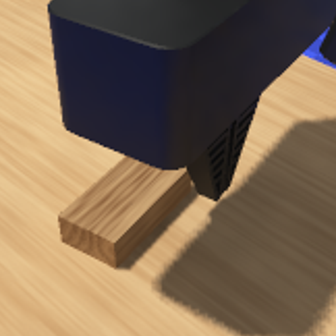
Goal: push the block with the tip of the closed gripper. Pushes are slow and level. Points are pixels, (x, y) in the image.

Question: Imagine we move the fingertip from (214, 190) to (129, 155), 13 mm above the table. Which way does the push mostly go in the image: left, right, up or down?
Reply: left

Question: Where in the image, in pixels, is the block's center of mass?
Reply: (128, 202)

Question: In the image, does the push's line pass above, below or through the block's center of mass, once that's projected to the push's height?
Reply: Above it

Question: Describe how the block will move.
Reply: It slides, and turns counterclockwise by about 50° (seen from above).
